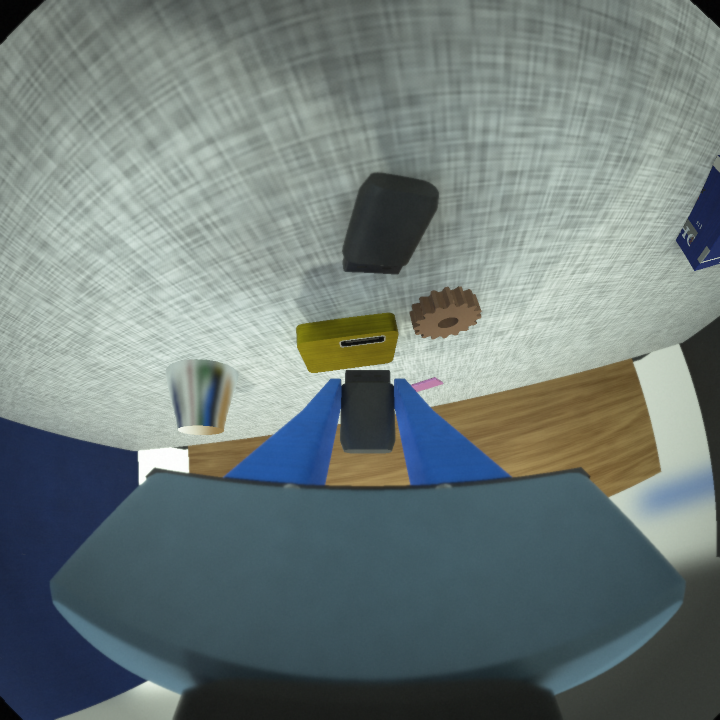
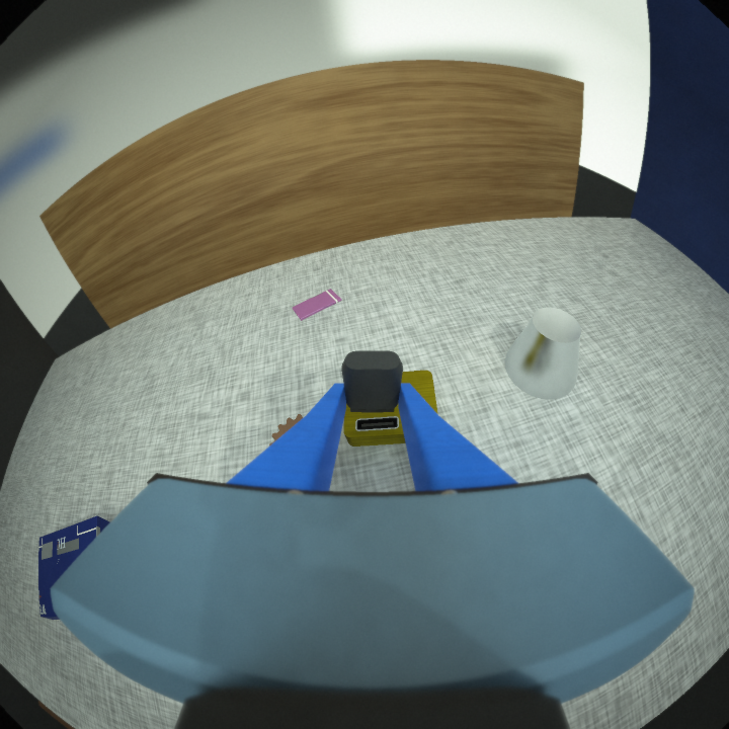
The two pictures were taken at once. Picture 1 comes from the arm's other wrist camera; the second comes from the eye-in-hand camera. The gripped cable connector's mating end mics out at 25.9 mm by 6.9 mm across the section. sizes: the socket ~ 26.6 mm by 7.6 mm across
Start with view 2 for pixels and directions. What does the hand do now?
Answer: Swing the gripped cable connector's back end 7° to the left and 7° further from the camera, pivoting on its tip. Shift the gripped cable connector 0.001 m further from the camera. Then guide it straight in.
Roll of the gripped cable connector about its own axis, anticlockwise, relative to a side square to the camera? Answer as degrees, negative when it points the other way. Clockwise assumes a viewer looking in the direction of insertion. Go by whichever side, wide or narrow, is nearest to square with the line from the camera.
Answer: 0
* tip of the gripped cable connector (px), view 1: (367, 372)
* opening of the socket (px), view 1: (362, 341)
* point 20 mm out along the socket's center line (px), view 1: (367, 371)
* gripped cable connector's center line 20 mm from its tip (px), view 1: (367, 404)
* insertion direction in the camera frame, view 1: [-0.14, -0.93, 0.35]
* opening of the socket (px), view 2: (377, 423)
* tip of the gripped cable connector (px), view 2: (372, 407)
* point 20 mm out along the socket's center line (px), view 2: (372, 406)
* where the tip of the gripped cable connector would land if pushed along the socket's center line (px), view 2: (377, 425)
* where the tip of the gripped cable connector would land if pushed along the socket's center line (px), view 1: (362, 340)
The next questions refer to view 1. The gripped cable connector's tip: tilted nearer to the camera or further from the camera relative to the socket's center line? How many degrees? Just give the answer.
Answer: further, 6°
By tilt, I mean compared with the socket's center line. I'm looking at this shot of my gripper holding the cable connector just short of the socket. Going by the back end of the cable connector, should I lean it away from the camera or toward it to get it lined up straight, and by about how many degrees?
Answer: Away from the camera, 6°
